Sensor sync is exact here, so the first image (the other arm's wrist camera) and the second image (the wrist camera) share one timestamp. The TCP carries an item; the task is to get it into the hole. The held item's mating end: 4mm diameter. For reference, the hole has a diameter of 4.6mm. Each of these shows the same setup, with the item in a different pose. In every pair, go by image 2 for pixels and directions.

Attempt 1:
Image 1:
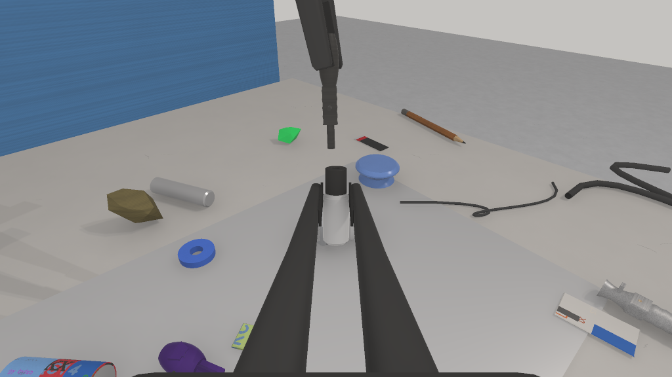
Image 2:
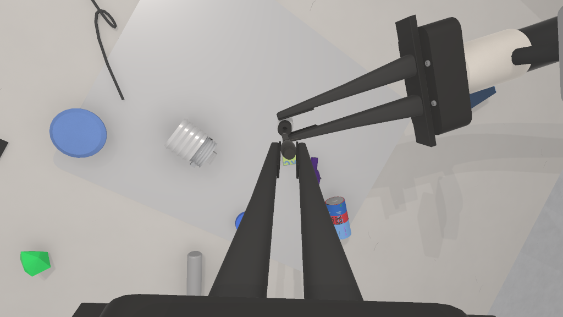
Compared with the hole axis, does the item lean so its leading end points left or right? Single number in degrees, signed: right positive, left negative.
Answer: -4
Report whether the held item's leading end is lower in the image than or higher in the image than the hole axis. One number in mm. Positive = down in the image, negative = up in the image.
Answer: 3

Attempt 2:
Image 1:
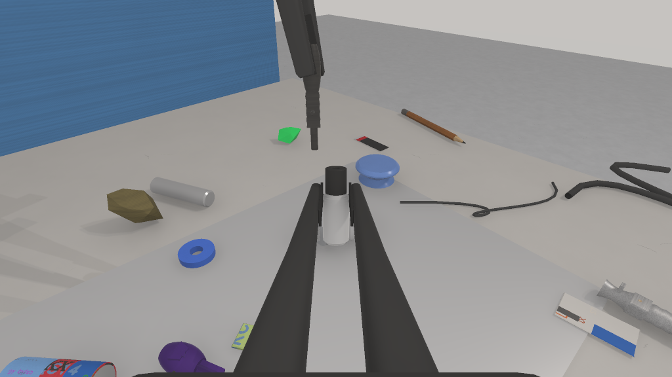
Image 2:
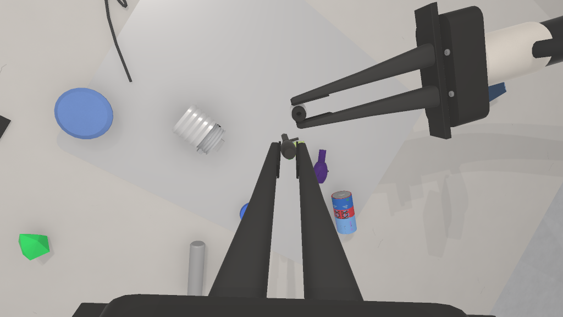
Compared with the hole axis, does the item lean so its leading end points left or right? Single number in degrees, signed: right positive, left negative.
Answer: -5
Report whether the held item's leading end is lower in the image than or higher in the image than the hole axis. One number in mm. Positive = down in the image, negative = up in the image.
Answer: 16

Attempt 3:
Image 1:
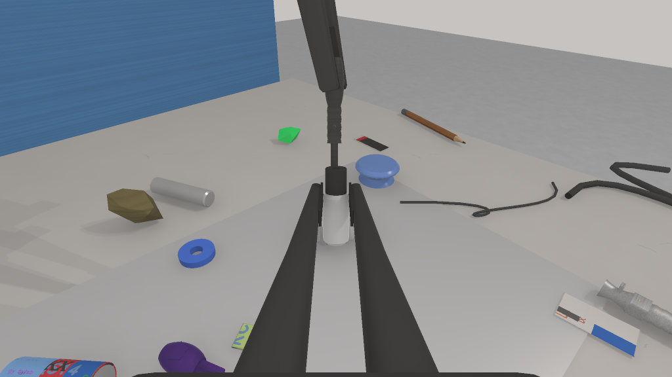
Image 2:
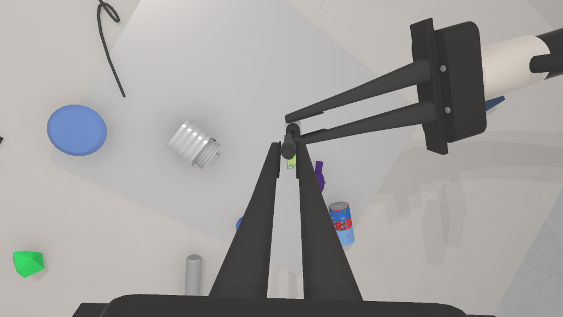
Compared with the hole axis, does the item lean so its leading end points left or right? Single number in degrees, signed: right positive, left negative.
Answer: 0
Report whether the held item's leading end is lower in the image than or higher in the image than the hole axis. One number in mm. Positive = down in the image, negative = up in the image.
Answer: 2
